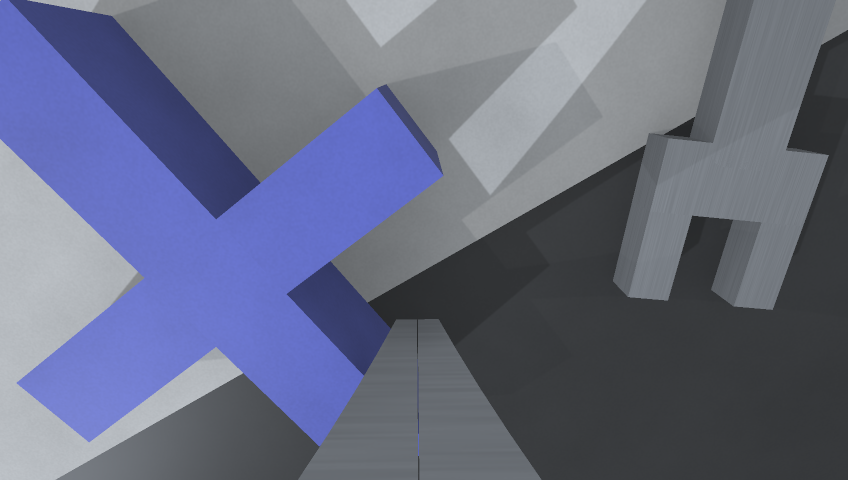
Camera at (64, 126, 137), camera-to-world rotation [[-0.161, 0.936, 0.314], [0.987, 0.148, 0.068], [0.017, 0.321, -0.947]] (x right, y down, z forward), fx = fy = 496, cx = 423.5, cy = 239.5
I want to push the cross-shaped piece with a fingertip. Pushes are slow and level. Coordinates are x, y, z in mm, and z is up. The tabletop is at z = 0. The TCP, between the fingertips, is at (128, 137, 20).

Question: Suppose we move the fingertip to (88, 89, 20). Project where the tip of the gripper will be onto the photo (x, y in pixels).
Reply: (244, 155)

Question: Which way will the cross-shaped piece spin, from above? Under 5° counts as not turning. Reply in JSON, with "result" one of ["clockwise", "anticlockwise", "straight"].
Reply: {"result": "anticlockwise"}
